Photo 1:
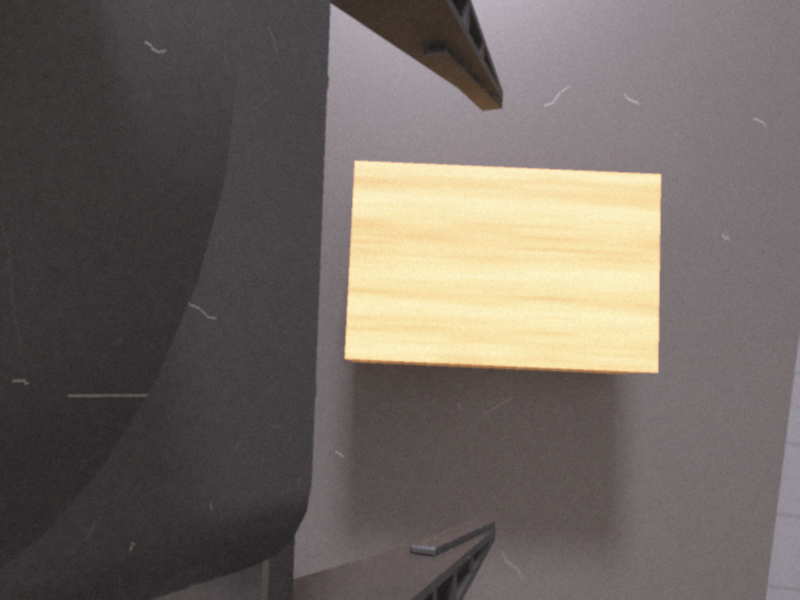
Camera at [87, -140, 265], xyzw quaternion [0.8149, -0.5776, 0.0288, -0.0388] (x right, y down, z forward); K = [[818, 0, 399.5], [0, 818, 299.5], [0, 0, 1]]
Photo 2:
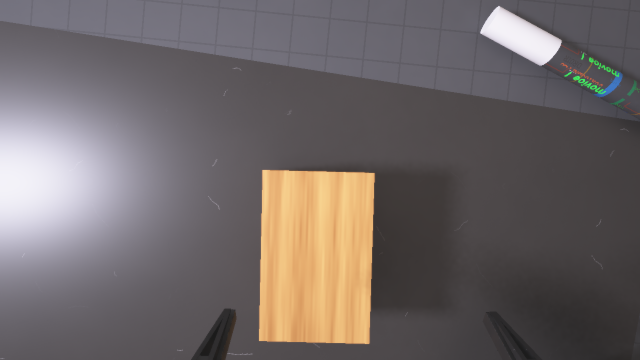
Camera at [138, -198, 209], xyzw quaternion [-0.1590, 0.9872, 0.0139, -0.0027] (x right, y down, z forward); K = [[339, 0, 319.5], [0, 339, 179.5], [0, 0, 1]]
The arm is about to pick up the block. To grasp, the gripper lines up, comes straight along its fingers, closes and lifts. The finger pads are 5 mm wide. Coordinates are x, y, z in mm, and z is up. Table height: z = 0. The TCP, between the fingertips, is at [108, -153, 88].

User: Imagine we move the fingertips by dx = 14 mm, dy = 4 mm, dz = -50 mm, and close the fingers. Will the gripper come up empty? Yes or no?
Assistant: No

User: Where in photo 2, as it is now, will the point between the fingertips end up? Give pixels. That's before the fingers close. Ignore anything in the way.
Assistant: [319, 272]

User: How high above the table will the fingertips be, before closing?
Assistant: 38 mm

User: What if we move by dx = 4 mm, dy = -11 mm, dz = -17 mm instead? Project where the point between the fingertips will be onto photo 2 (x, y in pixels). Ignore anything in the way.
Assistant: [353, 269]

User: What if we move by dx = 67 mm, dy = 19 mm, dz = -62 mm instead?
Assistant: [218, 260]

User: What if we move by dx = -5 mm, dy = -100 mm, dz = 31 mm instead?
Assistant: [513, 9]

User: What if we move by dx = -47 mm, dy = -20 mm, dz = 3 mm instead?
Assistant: [506, 307]

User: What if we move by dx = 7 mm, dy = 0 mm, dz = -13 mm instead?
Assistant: [338, 295]

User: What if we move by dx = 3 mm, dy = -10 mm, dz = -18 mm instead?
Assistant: [354, 271]
